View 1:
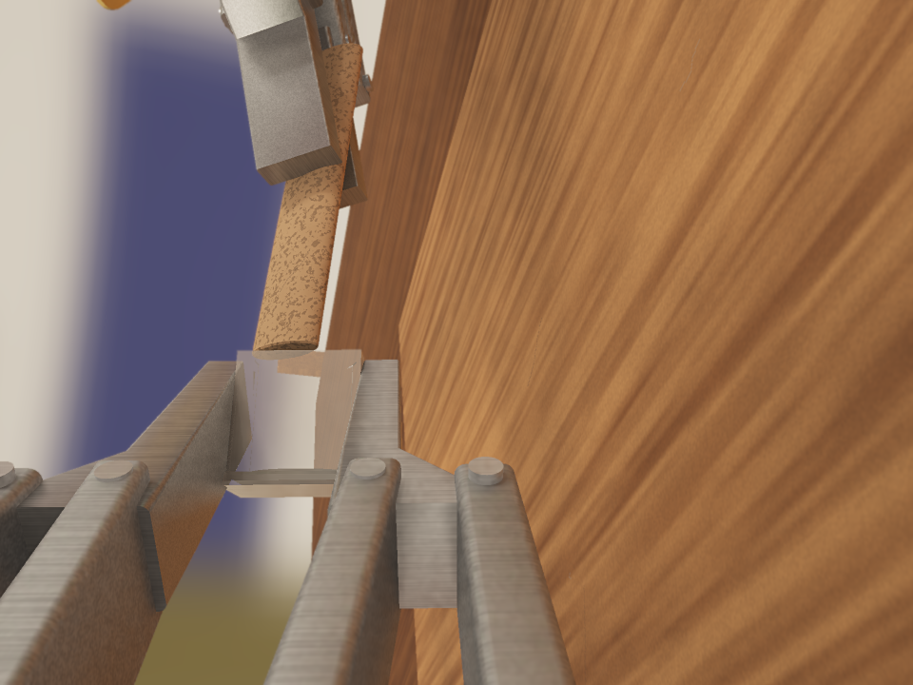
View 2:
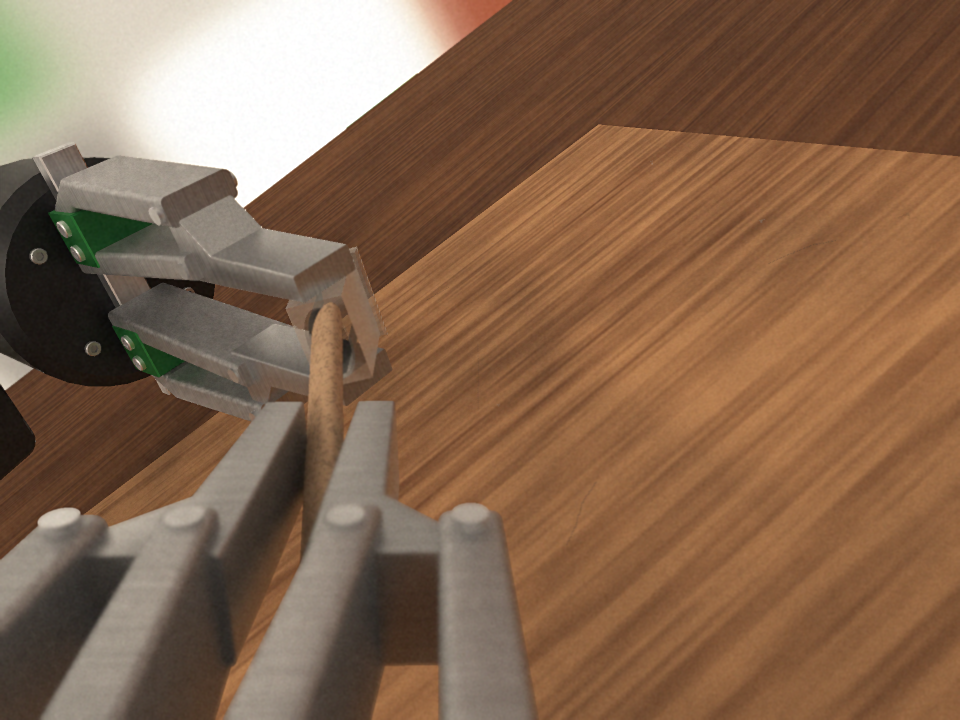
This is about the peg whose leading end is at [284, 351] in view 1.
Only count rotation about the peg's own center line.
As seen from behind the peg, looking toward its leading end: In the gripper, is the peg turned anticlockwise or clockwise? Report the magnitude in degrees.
15° clockwise
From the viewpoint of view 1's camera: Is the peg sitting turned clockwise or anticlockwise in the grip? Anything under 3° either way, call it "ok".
anticlockwise
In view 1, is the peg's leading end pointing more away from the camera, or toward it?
toward
